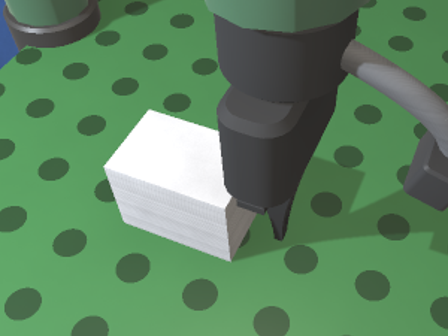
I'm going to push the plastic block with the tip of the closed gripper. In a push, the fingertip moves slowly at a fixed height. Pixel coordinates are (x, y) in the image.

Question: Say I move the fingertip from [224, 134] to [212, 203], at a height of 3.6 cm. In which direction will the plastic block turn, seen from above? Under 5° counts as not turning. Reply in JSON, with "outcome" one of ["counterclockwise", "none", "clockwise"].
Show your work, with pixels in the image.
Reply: In the image, it goes mostly down.
The center of mass is at [189, 185].
The push's line passes right of the center of mass.
Pushing down, right of the center of mass, turns it clockwise.
Answer: {"outcome": "clockwise"}
